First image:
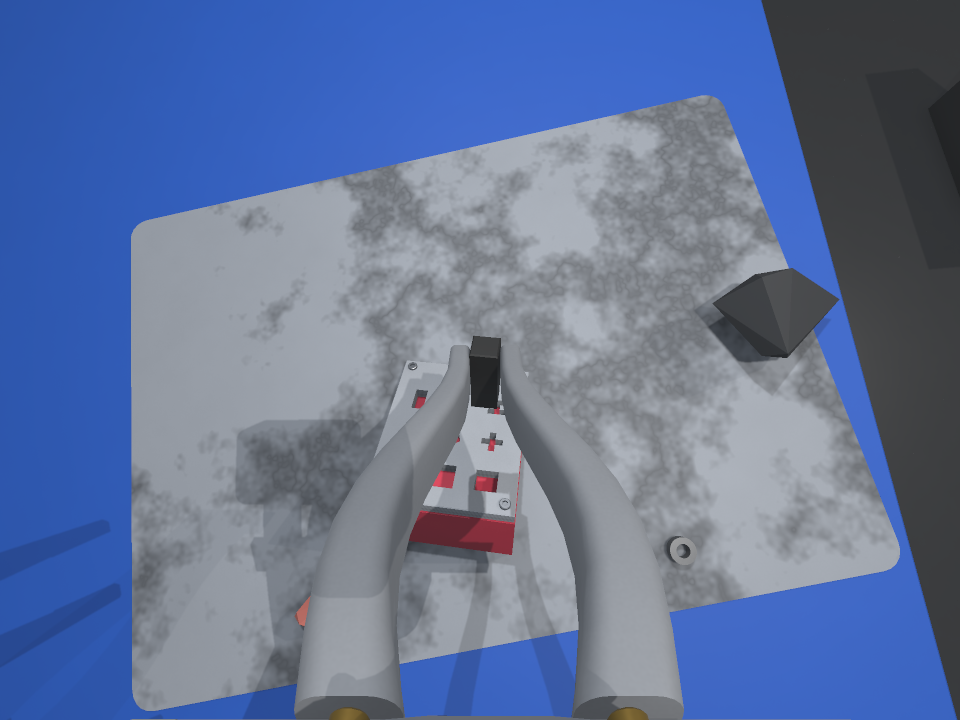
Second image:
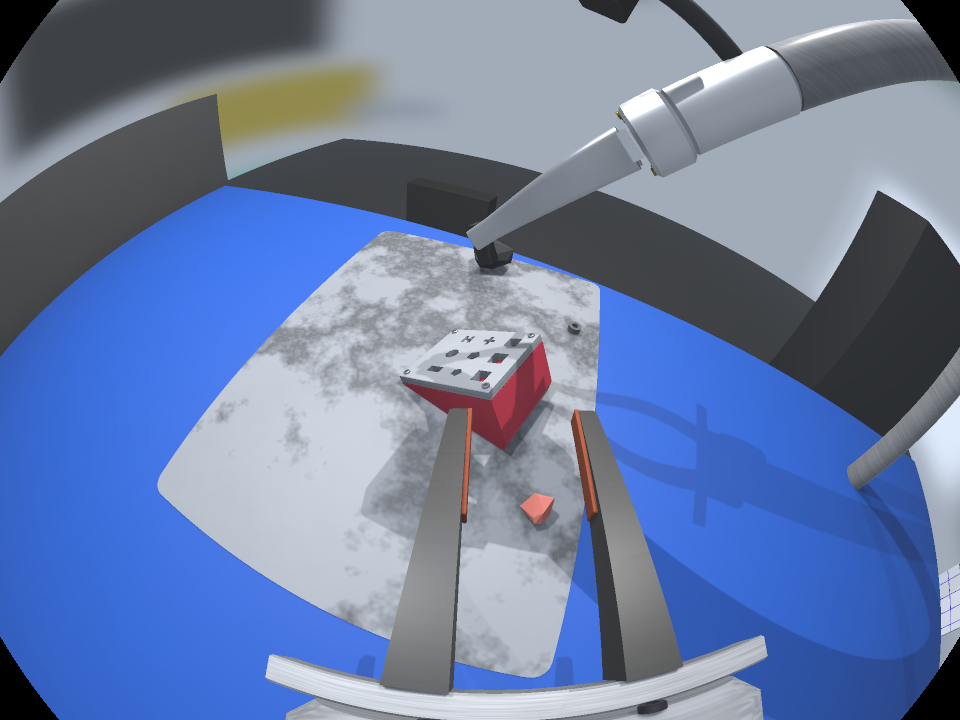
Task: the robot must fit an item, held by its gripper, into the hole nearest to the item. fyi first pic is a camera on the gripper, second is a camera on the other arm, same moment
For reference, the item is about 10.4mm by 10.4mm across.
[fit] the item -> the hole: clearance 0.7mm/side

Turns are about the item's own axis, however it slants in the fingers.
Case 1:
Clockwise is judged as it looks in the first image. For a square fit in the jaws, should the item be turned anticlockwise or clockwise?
anticlockwise
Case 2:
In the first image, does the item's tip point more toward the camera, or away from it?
away
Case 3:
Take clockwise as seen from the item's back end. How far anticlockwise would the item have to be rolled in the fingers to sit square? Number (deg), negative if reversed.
8
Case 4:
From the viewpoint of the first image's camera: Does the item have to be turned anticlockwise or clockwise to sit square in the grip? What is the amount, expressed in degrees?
8° anticlockwise
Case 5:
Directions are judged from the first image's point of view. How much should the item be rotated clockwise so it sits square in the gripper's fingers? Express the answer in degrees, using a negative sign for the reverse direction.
-8
